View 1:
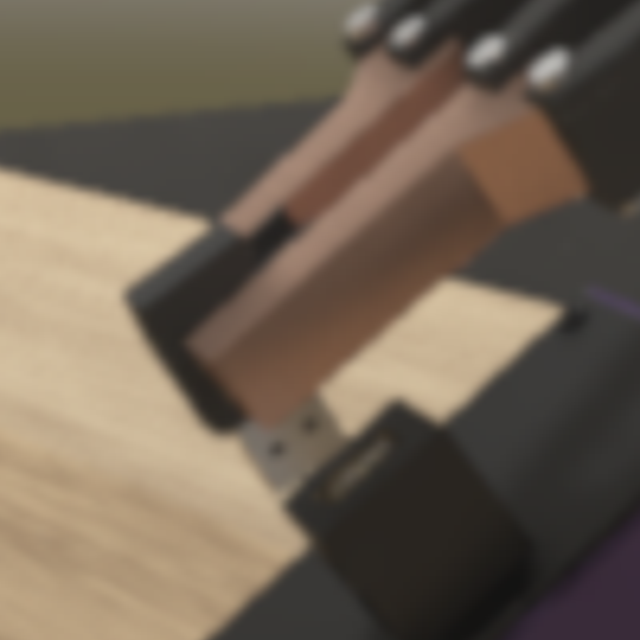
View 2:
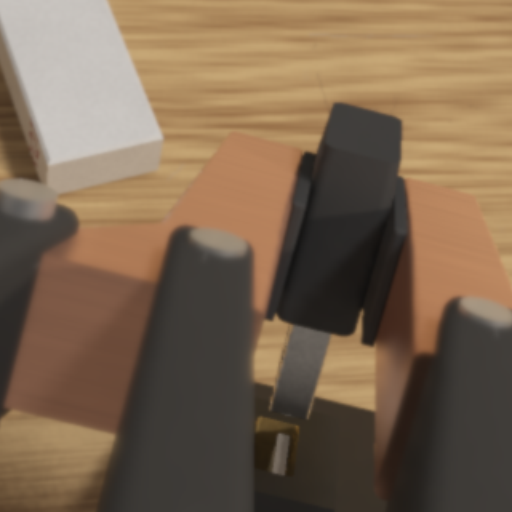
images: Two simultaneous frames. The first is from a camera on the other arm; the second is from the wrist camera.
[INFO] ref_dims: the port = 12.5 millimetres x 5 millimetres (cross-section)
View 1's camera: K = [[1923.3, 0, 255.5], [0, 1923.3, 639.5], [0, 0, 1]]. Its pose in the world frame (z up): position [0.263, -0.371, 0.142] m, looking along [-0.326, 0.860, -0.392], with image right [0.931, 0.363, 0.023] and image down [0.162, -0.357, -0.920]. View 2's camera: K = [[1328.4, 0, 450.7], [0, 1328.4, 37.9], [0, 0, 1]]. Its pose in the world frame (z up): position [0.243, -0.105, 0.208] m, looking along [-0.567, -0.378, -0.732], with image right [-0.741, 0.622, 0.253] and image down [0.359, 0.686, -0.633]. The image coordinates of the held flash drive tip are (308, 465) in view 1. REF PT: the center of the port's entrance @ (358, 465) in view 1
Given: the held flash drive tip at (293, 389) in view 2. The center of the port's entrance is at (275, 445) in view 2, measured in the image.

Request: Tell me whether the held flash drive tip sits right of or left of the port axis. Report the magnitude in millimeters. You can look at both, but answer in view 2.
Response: Right, 0.2 mm

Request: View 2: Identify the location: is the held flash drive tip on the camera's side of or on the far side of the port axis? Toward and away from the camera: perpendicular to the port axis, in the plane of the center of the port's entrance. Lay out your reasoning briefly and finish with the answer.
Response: View 2: tip at (293, 389), port at (275, 445)
View 1: tip at (308, 465), port at (358, 465)
Let g be the gap along the axis, d the offset away from view 2's camera, and s the offset to the right in view 2
s ≈ 0.2 mm
In view 2 it looks 6.5 mm out along the axis: 0.9 g + 0.44 d = 6.5
In view 1 it looks -5.0 mm across the axis (right is positive): -1.0 d - 0.07 s = -5.0
Solving: g = 4.8 mm, d = 5.0 mm
So: Far side

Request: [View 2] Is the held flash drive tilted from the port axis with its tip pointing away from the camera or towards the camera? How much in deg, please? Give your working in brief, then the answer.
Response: Tip at (293, 389)
30 mm back along its center line: (359, 152)
If it were straight, that would be at (362, 145)
The difference has a component of 6.7 px towards the camera
At about 2.1 px/mm, that's 6.7 / 2.1 = 3.2 mm
Its tail end leans asin(3.2 / 30) = 6° that way, so its tip points away from the camera
So: Away, 6°
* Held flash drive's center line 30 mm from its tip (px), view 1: (190, 280)
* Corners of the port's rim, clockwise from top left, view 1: (315, 492), (385, 427), (401, 438), (330, 504)
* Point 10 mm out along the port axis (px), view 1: (315, 412)
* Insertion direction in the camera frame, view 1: [0.58, 0.63, 0.52]
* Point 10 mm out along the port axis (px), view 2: (298, 363)
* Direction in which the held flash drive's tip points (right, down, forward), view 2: [-0.27, 0.93, 0.24]
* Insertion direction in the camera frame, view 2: [-0.28, 0.95, 0.14]
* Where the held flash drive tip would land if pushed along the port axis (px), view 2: (282, 426)
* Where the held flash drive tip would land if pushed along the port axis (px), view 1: (328, 490)

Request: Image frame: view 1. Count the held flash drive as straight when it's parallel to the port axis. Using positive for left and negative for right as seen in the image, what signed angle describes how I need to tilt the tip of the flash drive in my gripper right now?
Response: -6°
